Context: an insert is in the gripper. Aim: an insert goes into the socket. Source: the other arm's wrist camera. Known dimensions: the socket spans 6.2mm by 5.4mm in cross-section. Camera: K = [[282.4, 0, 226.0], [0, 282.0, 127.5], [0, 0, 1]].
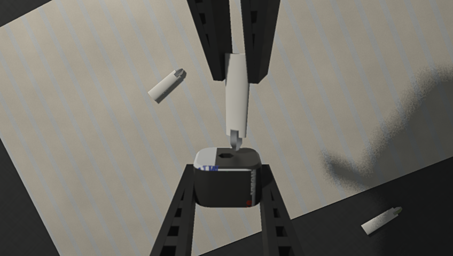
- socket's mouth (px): (226, 155)
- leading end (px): (235, 149)
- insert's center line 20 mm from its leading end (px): (236, 101)
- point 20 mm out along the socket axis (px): (225, 106)
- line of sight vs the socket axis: 69 deg
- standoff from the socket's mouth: 1.5 mm
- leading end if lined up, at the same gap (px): (226, 152)
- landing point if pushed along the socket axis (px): (235, 153)
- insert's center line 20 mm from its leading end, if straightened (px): (236, 101)
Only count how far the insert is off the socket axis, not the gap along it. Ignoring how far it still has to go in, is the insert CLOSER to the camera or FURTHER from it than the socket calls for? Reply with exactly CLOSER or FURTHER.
FURTHER
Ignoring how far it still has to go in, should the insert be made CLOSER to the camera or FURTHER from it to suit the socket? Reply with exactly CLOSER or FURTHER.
CLOSER
